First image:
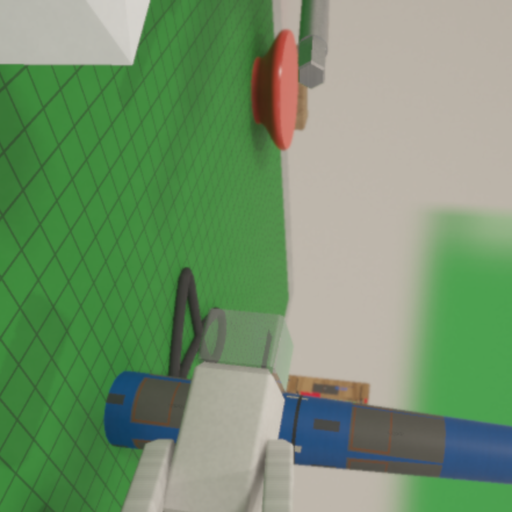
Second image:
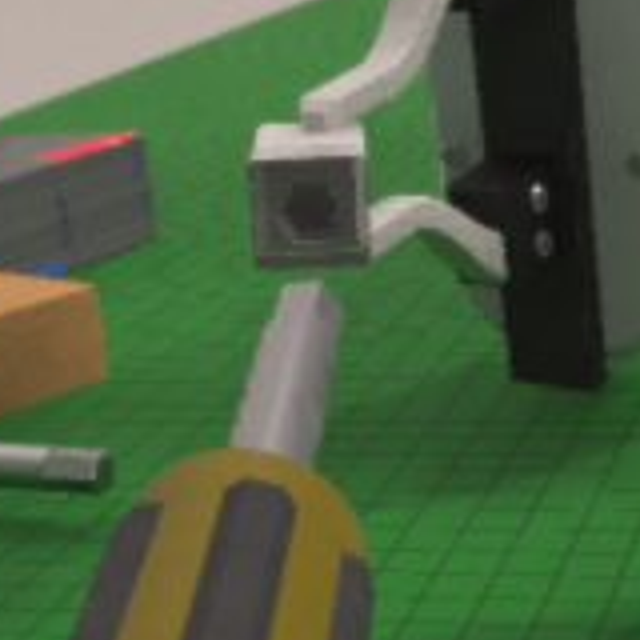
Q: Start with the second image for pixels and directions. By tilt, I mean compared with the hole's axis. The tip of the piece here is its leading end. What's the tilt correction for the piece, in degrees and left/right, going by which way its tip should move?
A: 5° left
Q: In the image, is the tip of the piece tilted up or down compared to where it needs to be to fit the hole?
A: up
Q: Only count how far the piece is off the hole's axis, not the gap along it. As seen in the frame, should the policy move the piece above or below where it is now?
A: Below
